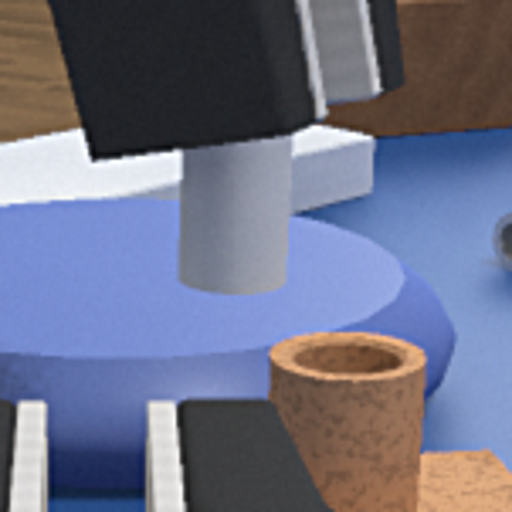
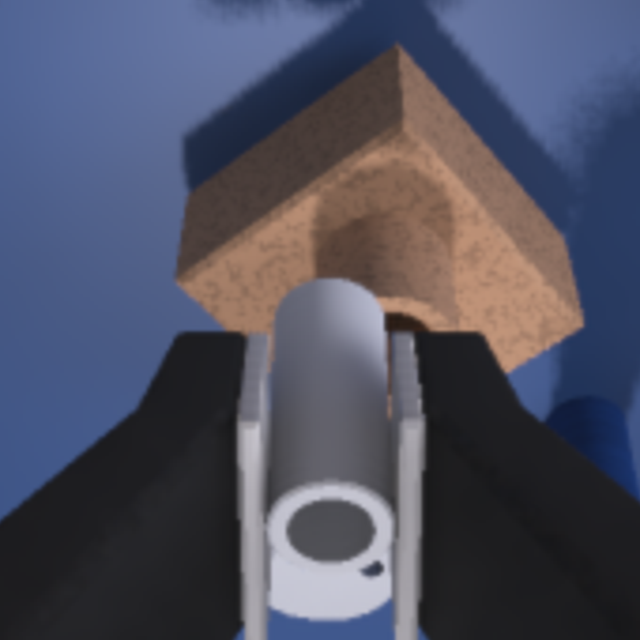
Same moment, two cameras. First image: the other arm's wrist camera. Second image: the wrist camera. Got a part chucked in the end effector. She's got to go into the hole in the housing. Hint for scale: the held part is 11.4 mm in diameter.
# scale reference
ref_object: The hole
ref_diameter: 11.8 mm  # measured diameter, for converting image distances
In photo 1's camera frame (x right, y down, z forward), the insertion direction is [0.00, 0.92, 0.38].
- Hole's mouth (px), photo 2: (387, 358)
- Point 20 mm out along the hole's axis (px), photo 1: (355, 171)
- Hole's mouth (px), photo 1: (347, 355)
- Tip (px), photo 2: (329, 323)
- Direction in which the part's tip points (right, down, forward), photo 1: [-0.02, 0.92, 0.39]
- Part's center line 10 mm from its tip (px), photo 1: (235, 186)

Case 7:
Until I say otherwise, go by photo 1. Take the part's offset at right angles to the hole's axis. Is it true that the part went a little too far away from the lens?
No

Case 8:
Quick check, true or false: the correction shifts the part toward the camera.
False
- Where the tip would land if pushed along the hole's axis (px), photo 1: (230, 356)
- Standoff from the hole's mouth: 8.6 mm

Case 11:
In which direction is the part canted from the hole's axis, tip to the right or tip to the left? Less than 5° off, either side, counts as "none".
none
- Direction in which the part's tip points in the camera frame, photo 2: [-0.01, -0.64, 0.77]
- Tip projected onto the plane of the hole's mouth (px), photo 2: (328, 277)
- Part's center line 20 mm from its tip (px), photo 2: (330, 451)
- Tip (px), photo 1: (231, 279)
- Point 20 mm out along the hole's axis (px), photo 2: (393, 475)

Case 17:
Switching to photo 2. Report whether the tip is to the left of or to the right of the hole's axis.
Left
